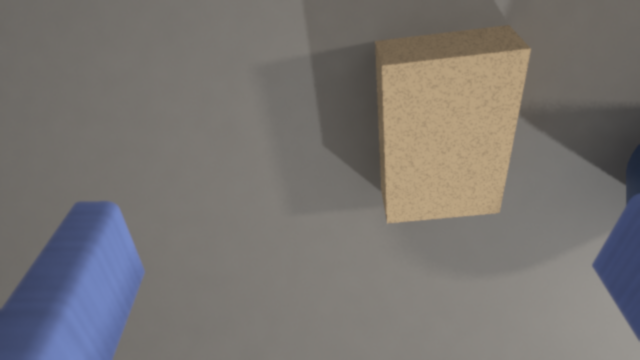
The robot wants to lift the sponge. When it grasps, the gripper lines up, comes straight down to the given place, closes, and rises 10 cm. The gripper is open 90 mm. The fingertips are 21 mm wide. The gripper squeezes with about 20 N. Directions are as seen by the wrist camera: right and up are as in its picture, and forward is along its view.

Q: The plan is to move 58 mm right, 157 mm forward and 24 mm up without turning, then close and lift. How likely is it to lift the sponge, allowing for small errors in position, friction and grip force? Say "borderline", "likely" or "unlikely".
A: borderline

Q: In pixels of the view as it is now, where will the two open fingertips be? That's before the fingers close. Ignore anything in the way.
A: [361, 156] and [528, 154]

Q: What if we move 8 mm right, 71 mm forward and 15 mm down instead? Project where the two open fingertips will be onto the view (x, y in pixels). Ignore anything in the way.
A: [241, 256] and [499, 252]

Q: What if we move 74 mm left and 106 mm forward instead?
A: [64, 207] and [275, 203]

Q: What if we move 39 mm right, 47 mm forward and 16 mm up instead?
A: [333, 166] and [638, 161]

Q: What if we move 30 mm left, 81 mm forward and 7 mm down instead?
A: [142, 229] and [385, 225]

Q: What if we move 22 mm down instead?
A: [132, 356] and [609, 348]
